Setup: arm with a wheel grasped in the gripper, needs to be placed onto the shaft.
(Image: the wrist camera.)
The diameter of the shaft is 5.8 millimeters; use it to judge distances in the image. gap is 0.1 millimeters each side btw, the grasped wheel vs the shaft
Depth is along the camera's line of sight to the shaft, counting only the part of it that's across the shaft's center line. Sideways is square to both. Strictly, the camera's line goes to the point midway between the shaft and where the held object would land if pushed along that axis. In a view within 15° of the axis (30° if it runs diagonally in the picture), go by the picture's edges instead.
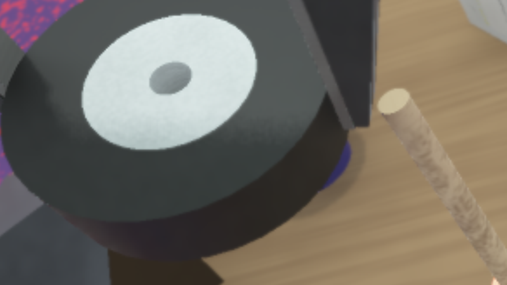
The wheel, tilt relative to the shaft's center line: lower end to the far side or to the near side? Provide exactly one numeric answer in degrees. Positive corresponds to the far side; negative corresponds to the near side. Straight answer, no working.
17

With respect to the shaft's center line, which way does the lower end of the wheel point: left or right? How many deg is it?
Left, 7°
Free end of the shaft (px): (393, 100)
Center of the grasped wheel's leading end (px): (208, 130)
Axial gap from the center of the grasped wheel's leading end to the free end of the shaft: 9.5 mm
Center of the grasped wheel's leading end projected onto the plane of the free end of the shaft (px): (243, 165)
